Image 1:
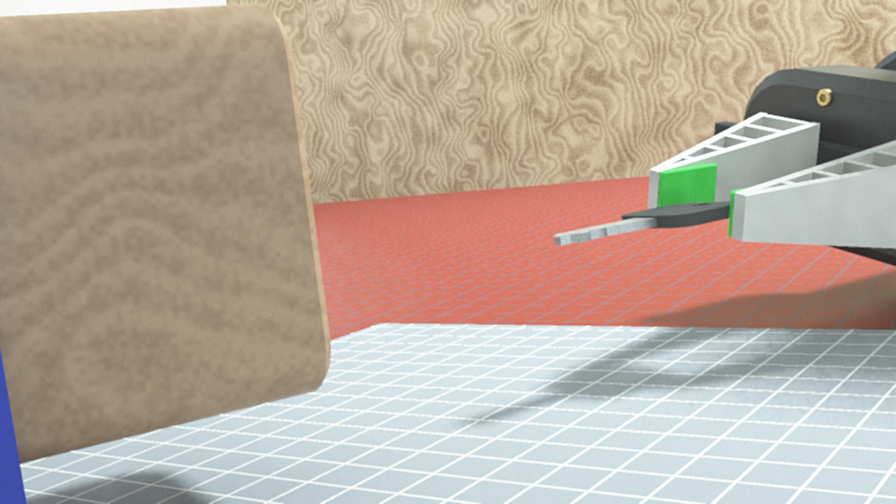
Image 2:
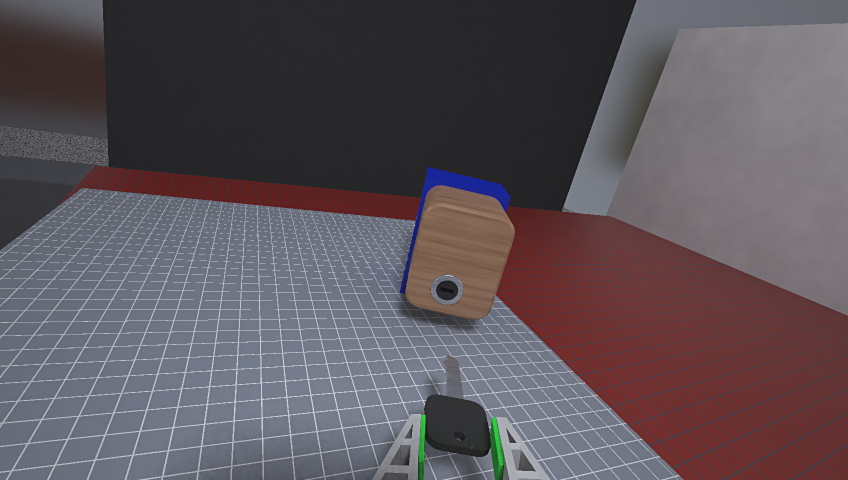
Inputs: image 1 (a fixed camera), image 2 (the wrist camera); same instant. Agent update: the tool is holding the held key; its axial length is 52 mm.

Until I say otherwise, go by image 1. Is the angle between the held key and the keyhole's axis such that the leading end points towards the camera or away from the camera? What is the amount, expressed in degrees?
towards, 2.8°
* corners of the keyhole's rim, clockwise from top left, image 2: [441, 287], [454, 290], [453, 293], [440, 290]
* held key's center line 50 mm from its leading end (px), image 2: [459, 444]
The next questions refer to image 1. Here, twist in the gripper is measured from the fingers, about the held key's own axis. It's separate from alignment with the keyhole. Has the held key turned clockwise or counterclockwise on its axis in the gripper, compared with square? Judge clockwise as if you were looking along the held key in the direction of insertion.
clockwise
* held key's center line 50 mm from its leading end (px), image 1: [708, 209]
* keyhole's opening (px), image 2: [447, 290]
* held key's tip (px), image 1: [557, 240]
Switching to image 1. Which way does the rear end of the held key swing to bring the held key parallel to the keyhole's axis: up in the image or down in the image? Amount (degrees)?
down, 0.7°
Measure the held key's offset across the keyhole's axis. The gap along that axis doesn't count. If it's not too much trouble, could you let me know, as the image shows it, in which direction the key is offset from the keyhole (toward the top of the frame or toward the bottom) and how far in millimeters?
Toward the bottom of the frame, 1.3 mm
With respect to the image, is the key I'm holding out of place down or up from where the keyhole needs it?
down
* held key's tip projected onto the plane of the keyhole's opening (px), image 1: [282, 294]
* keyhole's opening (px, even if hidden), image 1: [281, 287]
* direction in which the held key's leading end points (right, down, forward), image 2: [-0.01, -0.33, 0.94]
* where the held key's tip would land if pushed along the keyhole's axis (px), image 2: [446, 292]
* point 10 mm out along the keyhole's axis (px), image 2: [447, 297]
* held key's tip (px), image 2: [448, 357]
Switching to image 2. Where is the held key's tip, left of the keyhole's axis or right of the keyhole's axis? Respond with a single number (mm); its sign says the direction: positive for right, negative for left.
-0.4
